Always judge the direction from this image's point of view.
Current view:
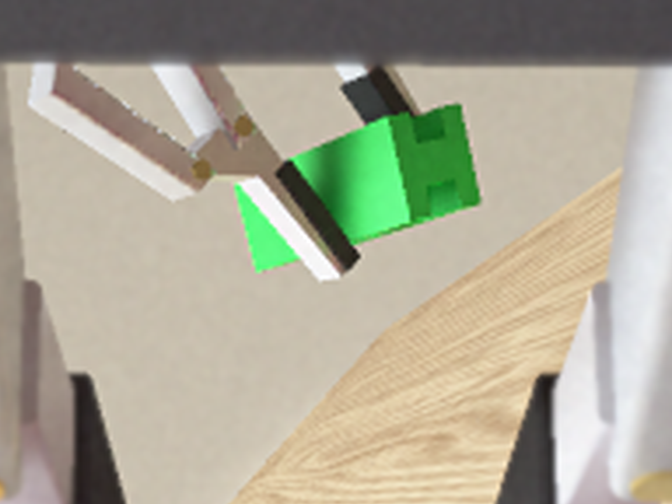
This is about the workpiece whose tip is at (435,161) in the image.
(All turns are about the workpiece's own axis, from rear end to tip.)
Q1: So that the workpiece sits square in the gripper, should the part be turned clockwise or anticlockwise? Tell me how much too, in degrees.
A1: 29 degrees anticlockwise
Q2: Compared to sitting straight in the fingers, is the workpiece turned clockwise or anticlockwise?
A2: clockwise
